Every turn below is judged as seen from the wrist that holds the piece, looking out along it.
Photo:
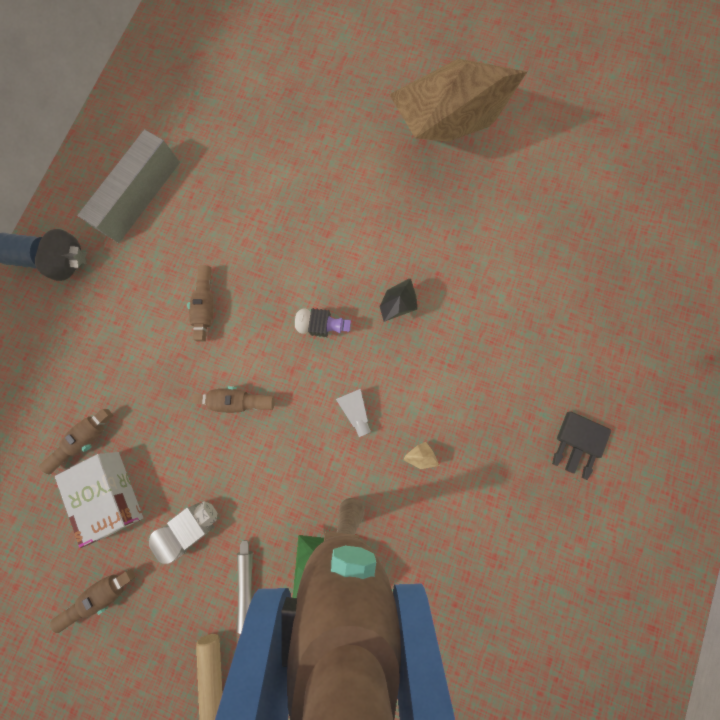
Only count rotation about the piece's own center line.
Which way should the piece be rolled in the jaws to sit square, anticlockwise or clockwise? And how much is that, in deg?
anticlockwise, 9.9°
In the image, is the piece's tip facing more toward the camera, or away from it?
away
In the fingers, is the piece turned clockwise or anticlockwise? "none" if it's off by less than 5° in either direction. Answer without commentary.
clockwise
